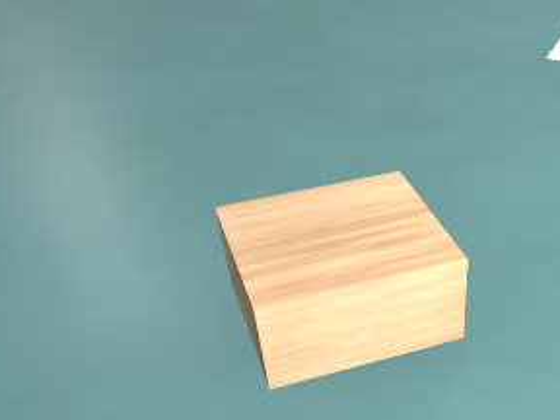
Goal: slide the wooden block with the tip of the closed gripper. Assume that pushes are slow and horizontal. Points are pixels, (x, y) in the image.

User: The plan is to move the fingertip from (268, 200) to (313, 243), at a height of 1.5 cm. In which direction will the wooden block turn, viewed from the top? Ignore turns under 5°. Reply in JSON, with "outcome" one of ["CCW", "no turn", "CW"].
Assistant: {"outcome": "no turn"}
